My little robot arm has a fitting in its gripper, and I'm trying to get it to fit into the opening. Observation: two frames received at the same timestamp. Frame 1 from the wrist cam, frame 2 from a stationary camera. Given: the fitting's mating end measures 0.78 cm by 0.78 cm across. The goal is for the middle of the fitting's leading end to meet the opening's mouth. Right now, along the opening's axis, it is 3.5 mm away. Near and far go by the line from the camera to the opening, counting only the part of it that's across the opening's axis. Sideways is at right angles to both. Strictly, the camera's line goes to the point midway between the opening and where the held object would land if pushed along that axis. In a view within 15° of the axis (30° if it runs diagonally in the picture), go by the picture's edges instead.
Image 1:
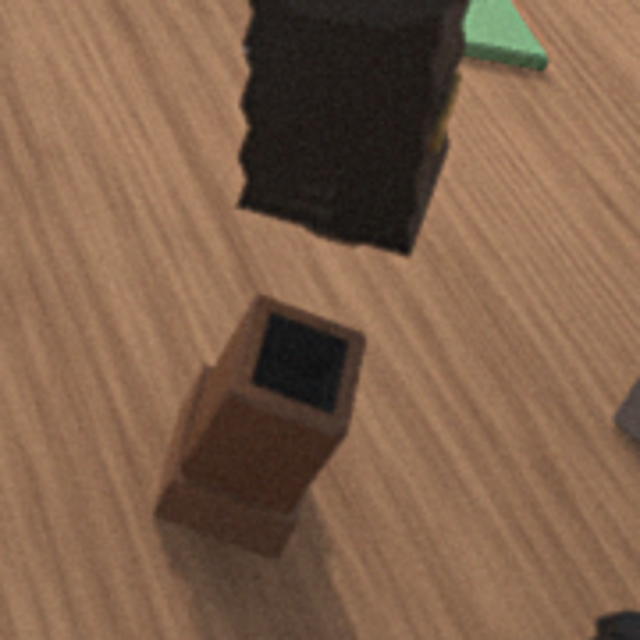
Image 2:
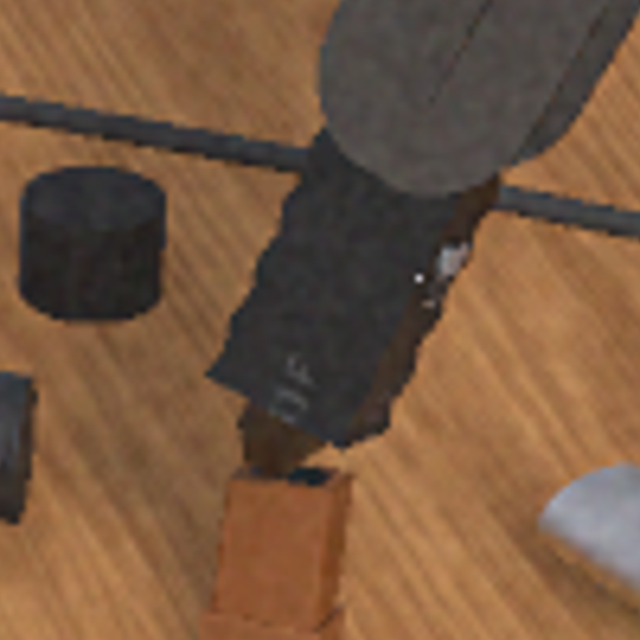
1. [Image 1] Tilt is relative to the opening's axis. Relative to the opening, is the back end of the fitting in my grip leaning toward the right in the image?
No

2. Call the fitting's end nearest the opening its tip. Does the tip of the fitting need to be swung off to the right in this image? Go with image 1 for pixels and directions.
No.

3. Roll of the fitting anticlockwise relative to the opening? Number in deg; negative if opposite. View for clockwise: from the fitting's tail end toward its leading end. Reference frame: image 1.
-8

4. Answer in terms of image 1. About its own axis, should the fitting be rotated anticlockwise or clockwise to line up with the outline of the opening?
anticlockwise

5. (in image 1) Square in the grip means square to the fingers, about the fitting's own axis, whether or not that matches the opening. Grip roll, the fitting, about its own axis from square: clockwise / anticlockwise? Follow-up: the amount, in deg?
clockwise, 2°

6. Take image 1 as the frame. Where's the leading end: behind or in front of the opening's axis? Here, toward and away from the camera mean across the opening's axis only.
behind

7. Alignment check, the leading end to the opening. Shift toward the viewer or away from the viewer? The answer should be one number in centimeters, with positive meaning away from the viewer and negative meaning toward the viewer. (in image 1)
-1.3

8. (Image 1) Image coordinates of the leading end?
(340, 228)

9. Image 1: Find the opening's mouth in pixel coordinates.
(301, 361)

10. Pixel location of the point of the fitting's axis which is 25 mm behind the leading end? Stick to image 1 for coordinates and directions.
(359, 43)

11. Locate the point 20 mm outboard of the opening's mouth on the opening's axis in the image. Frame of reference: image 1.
(380, 239)

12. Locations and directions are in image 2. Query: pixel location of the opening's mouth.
(292, 472)

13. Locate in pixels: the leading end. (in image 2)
(266, 467)

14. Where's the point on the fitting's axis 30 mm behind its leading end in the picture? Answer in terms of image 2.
(384, 214)

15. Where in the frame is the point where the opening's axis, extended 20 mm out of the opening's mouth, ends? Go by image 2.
(315, 292)

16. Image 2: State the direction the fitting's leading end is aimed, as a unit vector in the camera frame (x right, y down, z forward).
[-0.36, 0.86, 0.35]

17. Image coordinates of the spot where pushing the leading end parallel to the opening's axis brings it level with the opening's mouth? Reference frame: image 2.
(262, 499)

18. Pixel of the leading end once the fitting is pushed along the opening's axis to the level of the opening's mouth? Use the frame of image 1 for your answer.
(328, 248)
